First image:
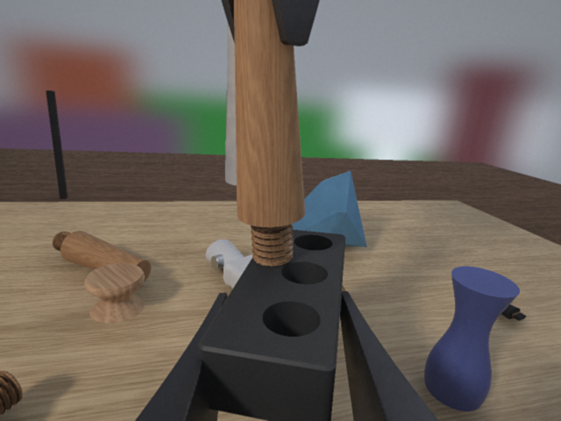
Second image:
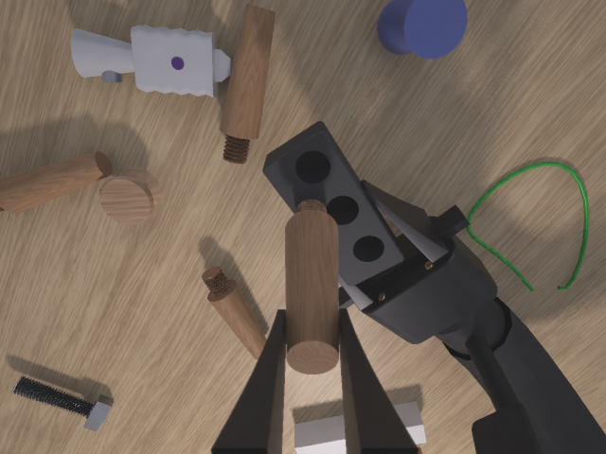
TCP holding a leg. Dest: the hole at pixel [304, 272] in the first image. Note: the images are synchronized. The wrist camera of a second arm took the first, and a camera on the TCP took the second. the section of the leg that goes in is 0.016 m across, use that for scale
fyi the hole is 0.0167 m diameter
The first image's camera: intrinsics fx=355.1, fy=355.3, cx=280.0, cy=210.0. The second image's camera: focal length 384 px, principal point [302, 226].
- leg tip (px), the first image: [273, 256]
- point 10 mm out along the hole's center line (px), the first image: [305, 246]
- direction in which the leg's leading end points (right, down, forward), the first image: [0.03, 0.93, 0.37]
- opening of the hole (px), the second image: [342, 210]
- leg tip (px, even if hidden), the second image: [311, 212]
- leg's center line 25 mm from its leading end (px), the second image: [311, 240]
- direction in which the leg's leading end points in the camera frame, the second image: [0.01, -0.55, 0.83]
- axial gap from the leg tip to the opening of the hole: 0.0007 m
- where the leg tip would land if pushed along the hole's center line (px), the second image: [311, 211]
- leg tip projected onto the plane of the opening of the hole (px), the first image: [273, 258]

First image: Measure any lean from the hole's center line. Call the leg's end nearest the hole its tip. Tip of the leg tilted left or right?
Right

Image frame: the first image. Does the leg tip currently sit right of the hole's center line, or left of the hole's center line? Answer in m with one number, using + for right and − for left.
-0.0119

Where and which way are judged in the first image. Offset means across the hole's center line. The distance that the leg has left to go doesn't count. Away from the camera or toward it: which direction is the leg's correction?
Toward the camera.

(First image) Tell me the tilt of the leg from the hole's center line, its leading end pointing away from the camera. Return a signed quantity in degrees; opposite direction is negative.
3.1
